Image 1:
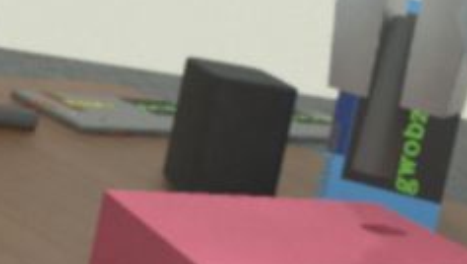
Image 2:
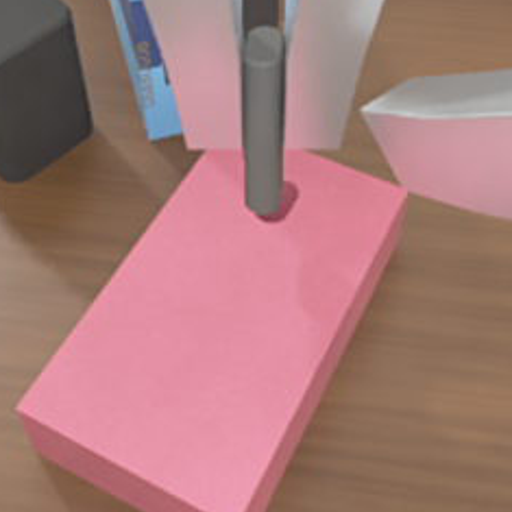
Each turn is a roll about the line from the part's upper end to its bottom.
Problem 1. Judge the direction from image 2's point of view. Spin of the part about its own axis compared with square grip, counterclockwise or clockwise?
clockwise
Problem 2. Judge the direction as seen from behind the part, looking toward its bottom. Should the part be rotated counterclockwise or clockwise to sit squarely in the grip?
counterclockwise
